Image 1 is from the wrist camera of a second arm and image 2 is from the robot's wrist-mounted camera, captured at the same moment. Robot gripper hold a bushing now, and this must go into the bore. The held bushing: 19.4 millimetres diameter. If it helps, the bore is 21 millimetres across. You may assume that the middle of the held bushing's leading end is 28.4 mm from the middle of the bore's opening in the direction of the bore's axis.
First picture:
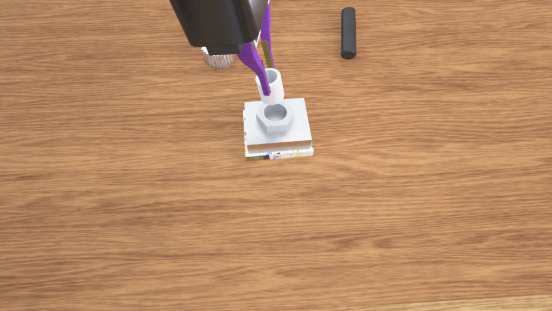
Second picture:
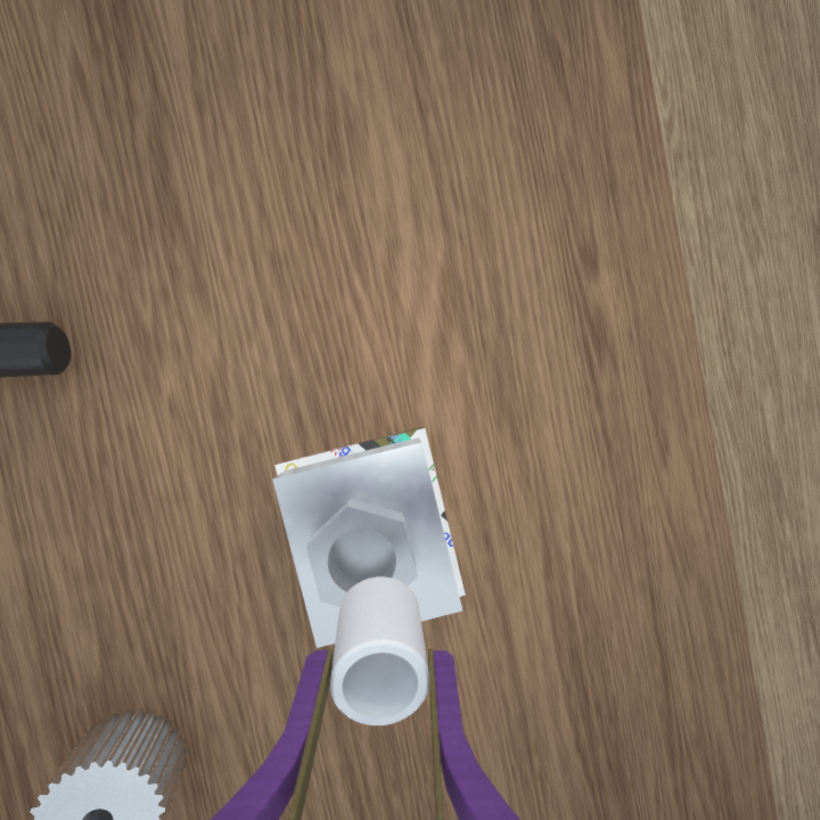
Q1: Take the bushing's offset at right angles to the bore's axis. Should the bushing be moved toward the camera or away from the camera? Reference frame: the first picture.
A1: away from the camera
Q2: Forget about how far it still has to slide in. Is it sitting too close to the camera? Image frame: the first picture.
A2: Yes
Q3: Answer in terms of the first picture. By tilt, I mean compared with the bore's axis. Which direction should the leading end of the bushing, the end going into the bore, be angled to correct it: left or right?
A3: left
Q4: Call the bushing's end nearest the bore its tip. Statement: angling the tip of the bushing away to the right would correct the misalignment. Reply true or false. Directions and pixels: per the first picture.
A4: false
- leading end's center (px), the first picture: (272, 95)
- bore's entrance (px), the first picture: (275, 112)
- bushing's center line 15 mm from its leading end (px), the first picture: (269, 82)
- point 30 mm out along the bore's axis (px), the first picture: (275, 88)
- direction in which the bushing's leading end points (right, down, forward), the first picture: [0.15, 0.50, 0.85]
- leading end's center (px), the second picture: (379, 613)
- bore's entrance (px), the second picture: (361, 562)
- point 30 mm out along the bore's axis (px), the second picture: (352, 611)
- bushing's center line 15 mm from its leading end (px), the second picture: (380, 659)
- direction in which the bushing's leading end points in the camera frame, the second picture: [-0.08, -0.19, 0.98]
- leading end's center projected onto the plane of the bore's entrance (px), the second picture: (383, 565)
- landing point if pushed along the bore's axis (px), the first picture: (272, 117)
